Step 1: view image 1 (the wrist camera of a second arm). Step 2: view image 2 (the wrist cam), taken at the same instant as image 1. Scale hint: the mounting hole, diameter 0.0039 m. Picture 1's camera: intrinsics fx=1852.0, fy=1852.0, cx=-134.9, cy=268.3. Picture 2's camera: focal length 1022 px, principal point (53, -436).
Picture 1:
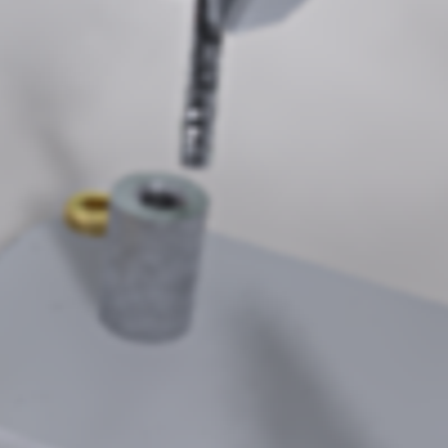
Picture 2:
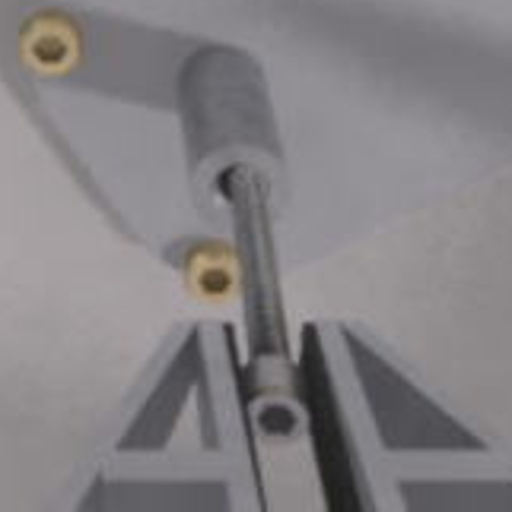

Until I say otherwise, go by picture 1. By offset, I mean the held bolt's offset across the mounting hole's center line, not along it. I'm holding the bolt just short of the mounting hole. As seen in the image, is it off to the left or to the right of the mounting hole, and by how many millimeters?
To the right, 2.7 mm
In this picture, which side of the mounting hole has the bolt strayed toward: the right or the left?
It has strayed toward the right.
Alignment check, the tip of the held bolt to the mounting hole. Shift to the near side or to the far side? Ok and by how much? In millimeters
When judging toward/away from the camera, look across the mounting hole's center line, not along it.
Near side, 2.0 mm
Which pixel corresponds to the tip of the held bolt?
(194, 163)
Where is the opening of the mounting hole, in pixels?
(160, 195)
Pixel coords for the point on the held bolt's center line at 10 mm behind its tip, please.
(204, 60)
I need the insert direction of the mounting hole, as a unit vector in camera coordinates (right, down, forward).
[-0.02, 0.84, 0.54]
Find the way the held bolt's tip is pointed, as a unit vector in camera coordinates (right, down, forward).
[0.00, 0.87, 0.50]
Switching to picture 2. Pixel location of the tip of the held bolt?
(247, 179)
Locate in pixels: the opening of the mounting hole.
(240, 189)
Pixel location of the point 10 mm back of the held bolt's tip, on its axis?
(260, 286)
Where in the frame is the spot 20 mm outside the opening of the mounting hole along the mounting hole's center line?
(284, 426)
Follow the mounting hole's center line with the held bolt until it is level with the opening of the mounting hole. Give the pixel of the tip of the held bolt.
(242, 156)
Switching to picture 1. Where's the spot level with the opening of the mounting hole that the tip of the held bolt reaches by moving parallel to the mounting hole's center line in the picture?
(191, 188)
